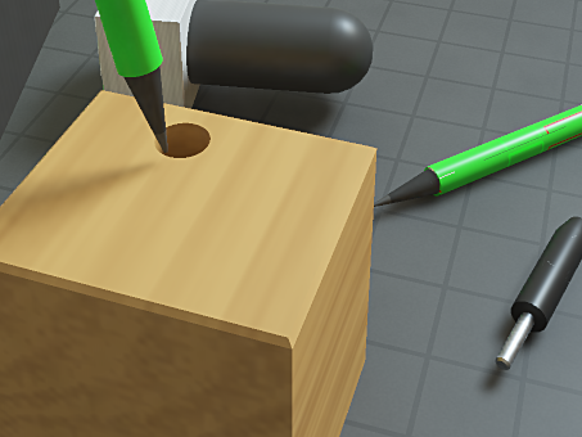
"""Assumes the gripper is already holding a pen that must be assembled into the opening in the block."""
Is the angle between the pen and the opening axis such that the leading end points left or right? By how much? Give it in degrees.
right, 10°

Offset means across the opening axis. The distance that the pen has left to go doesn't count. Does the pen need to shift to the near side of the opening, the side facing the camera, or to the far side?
far

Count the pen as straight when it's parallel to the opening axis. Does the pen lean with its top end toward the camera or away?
away

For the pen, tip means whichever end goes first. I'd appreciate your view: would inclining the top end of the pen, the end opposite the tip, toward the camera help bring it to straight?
Yes

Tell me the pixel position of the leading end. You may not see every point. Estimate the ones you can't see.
[165, 151]

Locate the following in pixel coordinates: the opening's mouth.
[182, 140]

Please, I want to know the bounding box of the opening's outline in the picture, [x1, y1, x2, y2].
[154, 122, 210, 158]

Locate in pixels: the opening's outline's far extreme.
[181, 123]

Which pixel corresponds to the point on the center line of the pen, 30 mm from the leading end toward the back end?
[129, 29]

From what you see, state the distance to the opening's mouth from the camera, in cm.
22.3 cm

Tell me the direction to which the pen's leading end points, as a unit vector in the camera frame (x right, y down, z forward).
[0.17, 0.88, 0.44]

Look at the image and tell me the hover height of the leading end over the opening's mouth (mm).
2.3 mm

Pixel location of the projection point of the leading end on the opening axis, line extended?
[181, 131]

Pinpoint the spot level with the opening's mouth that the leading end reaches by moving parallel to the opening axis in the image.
[166, 159]

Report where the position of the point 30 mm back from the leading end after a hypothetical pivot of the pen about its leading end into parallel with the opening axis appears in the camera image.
[156, 32]
